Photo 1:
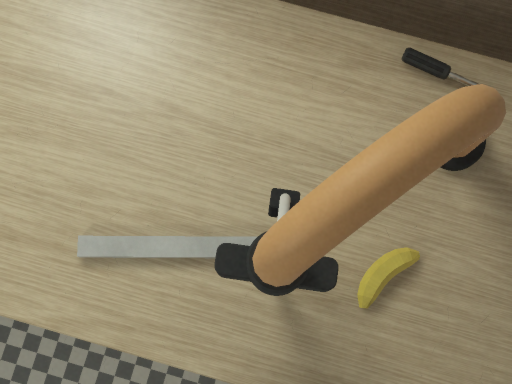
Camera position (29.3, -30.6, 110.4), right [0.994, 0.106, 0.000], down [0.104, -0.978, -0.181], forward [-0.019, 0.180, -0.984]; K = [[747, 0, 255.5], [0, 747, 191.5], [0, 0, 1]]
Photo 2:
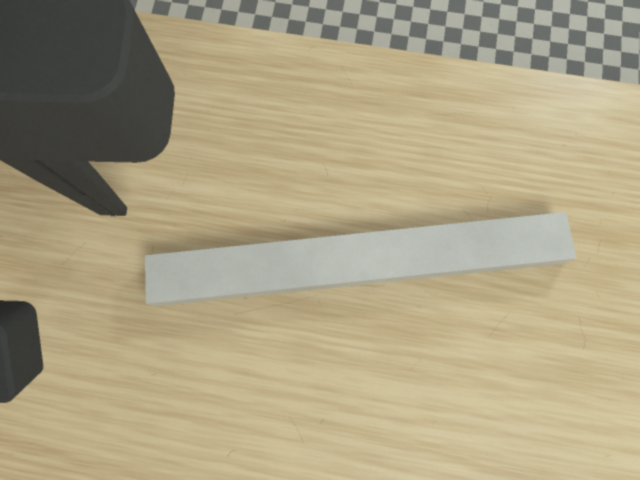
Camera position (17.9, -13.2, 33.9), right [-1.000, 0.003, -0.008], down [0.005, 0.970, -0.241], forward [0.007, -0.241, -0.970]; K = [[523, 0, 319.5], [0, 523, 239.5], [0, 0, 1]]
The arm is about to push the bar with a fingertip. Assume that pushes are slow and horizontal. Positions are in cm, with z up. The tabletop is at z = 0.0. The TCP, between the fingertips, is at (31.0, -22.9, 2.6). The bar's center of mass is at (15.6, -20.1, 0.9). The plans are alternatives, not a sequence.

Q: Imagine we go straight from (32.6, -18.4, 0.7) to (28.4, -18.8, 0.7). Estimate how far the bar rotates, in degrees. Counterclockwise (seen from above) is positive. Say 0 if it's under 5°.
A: 0

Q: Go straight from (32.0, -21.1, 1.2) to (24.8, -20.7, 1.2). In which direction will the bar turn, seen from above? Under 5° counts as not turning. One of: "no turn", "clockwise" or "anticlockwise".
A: no turn

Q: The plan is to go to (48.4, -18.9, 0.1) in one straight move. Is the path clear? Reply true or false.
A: false

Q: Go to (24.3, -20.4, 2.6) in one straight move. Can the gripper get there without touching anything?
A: Yes.

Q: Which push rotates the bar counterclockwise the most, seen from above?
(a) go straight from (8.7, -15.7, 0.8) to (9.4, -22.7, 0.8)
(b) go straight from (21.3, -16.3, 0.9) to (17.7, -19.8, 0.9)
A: (a)

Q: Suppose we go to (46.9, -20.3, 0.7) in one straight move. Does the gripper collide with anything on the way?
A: Yes.

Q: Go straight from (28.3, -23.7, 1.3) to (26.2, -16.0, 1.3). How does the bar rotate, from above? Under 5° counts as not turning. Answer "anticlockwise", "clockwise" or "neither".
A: anticlockwise

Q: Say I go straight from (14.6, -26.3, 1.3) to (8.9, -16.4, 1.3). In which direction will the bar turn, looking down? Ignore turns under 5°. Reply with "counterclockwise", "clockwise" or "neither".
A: clockwise

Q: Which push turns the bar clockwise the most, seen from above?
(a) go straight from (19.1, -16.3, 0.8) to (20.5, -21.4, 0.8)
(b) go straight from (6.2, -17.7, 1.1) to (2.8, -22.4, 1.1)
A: (a)

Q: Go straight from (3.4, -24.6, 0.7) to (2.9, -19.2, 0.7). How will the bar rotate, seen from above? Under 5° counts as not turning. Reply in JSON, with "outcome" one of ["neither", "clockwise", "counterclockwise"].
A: {"outcome": "clockwise"}

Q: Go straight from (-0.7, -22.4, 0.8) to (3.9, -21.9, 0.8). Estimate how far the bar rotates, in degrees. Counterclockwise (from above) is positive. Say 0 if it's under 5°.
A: 0

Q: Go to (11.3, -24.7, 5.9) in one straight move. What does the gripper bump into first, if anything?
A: Nothing

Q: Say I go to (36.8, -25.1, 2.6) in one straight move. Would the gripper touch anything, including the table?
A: No
